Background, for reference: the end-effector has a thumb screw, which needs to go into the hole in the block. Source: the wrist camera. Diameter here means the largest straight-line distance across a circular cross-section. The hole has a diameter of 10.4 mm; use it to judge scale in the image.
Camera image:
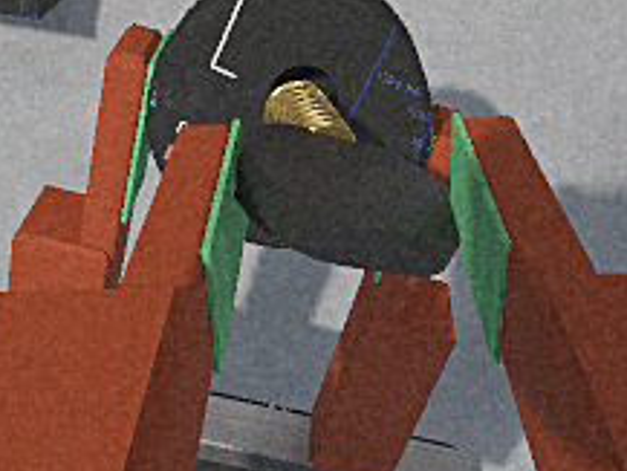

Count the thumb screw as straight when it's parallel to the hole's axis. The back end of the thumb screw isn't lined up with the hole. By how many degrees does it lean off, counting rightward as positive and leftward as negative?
+21°
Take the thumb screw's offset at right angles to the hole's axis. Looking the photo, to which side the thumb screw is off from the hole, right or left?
Left
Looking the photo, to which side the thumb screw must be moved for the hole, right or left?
Right
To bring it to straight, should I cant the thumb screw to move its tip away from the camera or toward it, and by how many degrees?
Tip away from the camera, 8°
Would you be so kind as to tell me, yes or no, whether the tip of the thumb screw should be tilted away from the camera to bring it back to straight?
Yes
